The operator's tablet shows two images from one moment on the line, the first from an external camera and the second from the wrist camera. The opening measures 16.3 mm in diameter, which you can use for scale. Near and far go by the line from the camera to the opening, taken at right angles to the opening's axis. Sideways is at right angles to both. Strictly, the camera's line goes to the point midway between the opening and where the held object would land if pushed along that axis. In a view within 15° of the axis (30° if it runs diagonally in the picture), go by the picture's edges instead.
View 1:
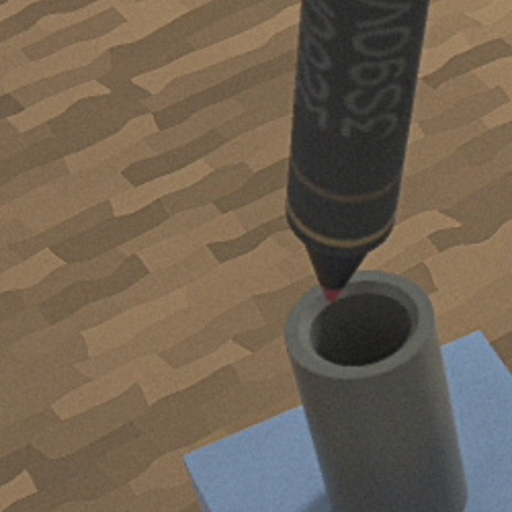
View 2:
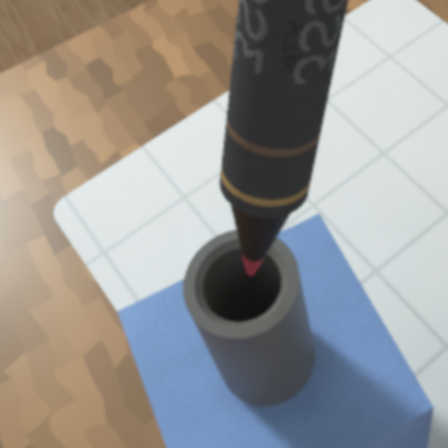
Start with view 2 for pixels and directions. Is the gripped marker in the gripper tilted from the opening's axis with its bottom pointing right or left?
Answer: left
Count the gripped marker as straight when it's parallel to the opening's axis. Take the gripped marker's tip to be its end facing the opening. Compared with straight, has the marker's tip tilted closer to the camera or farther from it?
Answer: Closer to the camera.
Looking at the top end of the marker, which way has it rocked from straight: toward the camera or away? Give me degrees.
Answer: Away from the camera, 9°
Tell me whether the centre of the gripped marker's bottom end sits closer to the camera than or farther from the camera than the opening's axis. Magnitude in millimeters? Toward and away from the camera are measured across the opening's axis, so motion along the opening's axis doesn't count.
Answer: 3.6 mm closer
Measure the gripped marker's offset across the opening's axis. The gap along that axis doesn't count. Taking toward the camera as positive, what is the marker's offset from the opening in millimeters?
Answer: 3.6 mm
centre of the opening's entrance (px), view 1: [358, 323]
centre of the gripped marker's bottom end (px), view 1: [330, 297]
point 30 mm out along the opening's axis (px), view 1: [325, 180]
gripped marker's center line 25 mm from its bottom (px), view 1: [341, 205]
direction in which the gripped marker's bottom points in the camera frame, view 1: [-0.21, 0.47, 0.86]
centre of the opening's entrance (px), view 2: [241, 280]
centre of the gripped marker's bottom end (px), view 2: [250, 272]
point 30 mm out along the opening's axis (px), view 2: [215, 206]
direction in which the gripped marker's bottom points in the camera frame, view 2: [-0.15, 0.78, 0.60]
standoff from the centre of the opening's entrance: 9.2 mm
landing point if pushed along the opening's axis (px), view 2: [257, 292]
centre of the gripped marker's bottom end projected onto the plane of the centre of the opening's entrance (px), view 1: [340, 339]
